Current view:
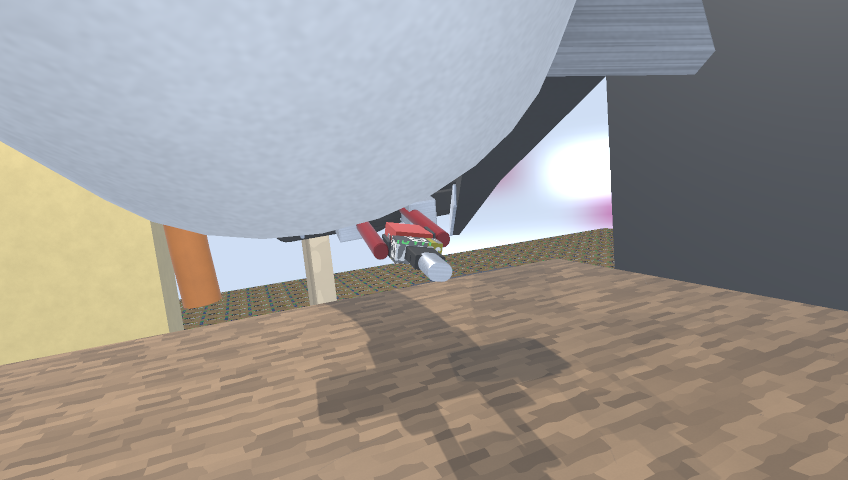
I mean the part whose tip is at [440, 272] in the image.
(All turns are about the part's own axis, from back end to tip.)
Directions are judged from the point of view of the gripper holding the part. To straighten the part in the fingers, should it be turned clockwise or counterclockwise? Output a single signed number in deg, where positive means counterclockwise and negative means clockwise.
-14.5

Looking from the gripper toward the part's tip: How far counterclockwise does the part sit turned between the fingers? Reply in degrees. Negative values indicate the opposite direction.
14.5
